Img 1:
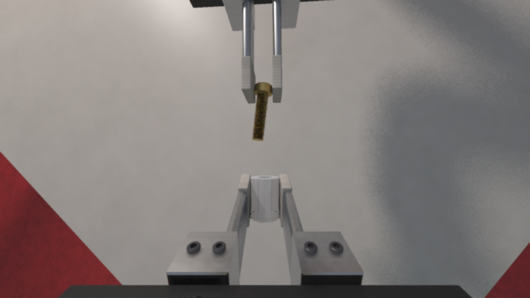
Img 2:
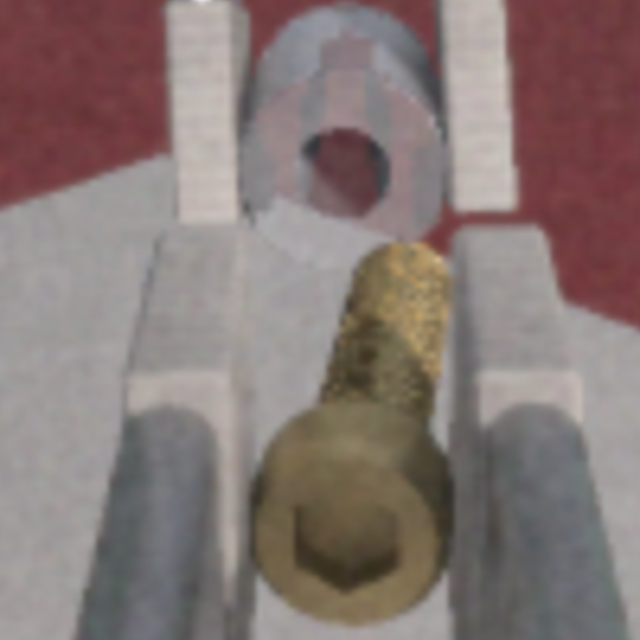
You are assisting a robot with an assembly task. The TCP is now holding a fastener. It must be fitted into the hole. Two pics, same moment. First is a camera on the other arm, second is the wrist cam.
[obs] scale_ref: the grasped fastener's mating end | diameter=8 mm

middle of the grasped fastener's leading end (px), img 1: (257, 140)
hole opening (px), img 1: (265, 177)
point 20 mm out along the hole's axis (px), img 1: (265, 145)
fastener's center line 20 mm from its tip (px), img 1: (261, 110)
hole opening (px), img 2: (342, 174)
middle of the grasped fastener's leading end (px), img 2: (402, 287)
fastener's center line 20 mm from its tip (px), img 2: (375, 407)
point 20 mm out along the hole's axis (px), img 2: (340, 256)
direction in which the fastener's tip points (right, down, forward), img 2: [0.11, -0.24, 0.97]
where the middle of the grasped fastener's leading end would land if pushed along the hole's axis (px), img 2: (397, 185)
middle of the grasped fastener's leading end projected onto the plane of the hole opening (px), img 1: (257, 176)

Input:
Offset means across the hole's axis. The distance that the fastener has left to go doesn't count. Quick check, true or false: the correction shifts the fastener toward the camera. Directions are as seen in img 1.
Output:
True

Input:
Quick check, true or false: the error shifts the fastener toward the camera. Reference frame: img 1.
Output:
False

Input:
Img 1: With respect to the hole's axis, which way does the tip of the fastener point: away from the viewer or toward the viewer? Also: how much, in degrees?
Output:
1° toward

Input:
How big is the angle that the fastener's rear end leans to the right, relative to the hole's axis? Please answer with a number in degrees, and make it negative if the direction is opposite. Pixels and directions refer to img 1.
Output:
6

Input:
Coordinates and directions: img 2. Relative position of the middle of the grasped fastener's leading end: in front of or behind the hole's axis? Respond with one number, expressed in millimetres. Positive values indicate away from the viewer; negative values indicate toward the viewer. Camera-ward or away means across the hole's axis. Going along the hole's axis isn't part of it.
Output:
1.1

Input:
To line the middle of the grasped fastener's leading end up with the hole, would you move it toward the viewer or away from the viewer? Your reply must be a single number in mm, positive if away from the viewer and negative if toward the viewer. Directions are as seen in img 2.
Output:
-1.1
